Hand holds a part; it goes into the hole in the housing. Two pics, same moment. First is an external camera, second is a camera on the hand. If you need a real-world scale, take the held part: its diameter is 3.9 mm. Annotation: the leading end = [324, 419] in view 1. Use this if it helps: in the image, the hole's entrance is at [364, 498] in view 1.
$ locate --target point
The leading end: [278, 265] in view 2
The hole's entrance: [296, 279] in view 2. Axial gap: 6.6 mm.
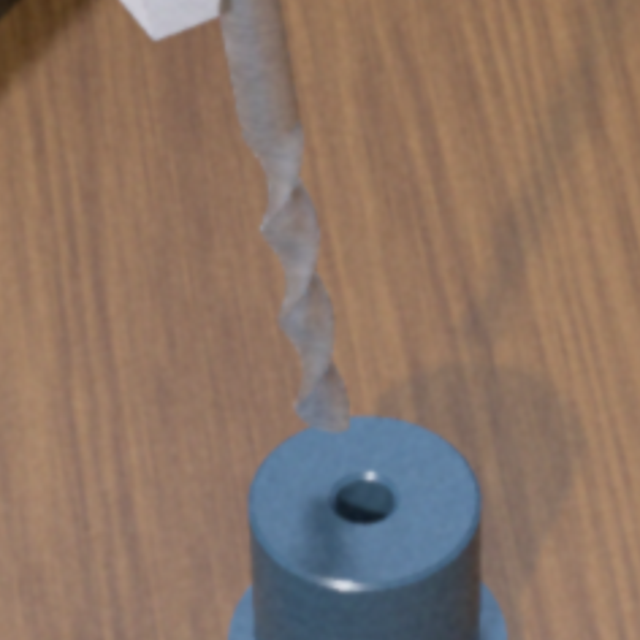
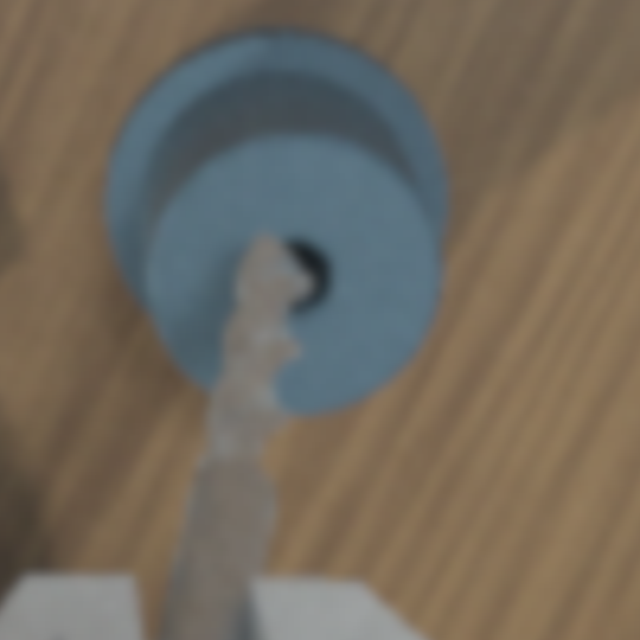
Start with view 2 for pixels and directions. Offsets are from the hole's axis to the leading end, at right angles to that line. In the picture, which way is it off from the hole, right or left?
left
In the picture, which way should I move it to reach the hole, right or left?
right
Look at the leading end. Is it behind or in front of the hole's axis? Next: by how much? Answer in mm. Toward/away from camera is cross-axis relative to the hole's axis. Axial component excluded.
in front, 3.0 mm
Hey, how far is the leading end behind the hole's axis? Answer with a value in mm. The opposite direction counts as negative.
-3.0
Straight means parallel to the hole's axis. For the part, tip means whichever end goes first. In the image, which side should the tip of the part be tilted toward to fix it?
Left
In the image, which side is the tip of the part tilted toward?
Right
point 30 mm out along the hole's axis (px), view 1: [358, 197]
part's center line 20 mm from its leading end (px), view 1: [292, 242]
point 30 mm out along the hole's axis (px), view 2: [341, 455]
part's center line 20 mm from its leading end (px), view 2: [252, 395]
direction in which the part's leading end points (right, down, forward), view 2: [0.11, -0.37, 0.92]
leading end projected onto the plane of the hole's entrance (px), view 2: [270, 231]
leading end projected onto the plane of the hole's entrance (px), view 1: [325, 482]
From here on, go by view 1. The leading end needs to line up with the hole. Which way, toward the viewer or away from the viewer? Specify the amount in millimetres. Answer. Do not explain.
toward, 1.6 mm
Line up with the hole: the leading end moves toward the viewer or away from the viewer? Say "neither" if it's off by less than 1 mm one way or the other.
toward
